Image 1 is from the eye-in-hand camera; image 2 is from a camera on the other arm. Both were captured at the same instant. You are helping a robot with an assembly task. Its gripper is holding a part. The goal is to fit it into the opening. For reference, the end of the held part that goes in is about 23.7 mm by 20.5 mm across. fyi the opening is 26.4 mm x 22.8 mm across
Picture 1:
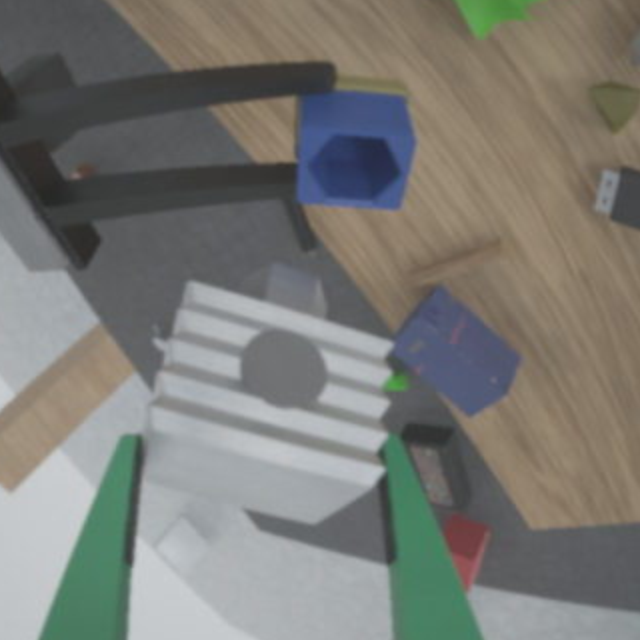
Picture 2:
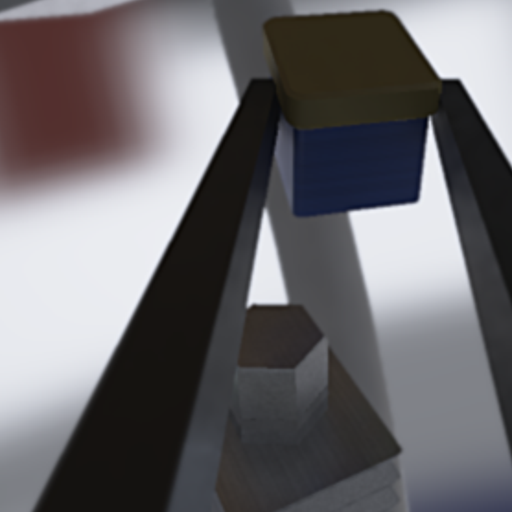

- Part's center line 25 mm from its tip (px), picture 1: (269, 370)
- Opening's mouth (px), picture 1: (354, 171)

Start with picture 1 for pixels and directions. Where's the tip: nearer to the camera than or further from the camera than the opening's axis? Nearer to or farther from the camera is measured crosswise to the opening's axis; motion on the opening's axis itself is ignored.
Further

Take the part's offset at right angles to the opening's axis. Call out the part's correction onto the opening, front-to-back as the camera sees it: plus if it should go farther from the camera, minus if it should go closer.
-16.5 mm
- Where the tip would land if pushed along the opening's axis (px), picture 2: (272, 228)
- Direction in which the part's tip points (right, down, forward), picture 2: [0.00, -0.92, -0.40]
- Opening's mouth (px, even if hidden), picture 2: (341, 165)
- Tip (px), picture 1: (285, 290)
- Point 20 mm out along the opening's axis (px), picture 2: (337, 235)
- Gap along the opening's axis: 29.5 mm

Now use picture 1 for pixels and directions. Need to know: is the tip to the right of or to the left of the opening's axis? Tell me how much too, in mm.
Left, 19.1 mm

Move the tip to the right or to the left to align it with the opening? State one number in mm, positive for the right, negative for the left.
+19.1
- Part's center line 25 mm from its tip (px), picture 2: (276, 420)
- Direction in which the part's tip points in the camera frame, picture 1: [0.18, -0.83, 0.52]
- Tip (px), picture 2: (272, 334)
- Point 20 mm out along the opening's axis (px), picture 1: (358, 220)

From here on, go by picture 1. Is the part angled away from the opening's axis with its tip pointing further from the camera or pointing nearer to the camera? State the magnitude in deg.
Further, 2 deg

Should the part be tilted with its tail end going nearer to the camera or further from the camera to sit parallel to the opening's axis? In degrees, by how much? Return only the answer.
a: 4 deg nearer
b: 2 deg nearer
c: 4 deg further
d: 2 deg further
d
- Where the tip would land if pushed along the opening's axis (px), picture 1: (288, 214)

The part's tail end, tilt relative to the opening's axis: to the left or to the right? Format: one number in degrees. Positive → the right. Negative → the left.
-6

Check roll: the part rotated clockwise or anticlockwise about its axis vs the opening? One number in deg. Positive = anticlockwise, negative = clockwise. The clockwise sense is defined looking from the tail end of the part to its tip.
-14

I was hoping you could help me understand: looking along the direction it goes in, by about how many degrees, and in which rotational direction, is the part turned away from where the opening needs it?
14° clockwise
